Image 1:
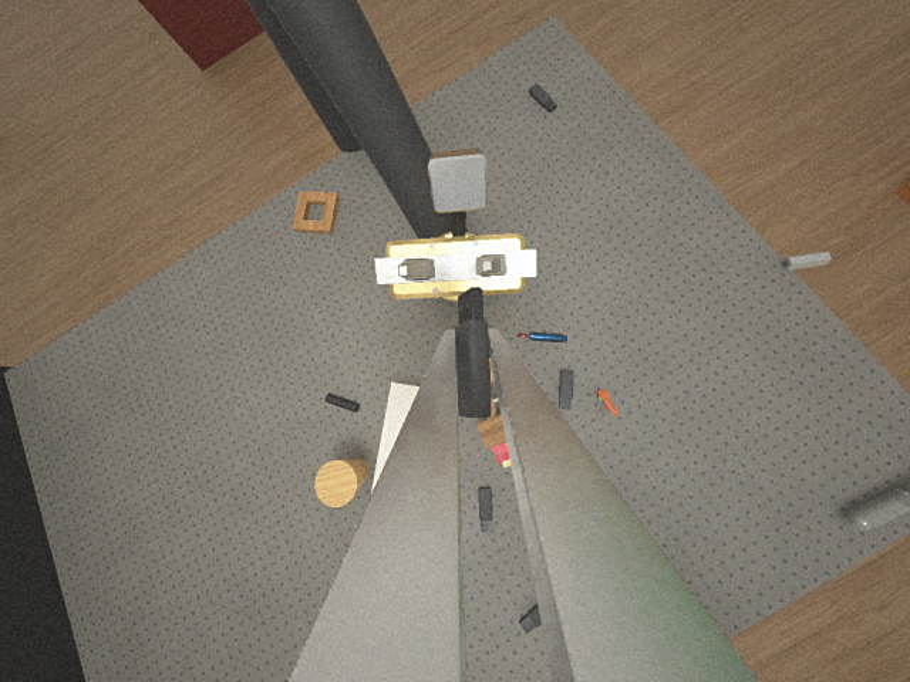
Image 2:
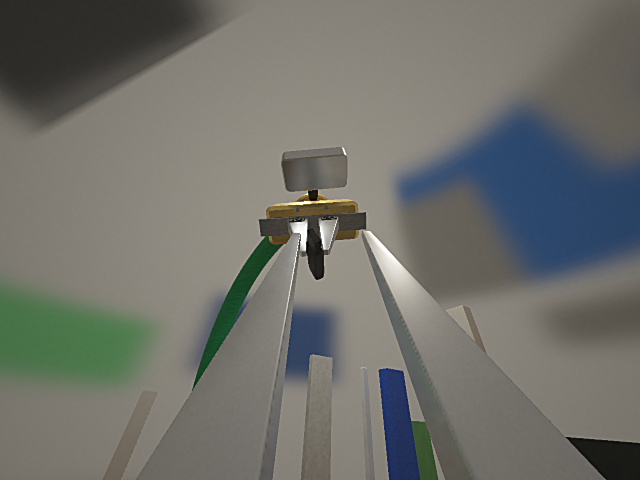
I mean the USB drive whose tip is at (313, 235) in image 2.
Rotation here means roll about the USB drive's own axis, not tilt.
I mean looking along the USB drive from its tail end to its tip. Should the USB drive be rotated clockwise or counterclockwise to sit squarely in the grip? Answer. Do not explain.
Counterclockwise
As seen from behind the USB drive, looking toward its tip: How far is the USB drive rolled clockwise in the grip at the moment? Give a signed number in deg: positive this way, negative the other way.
23
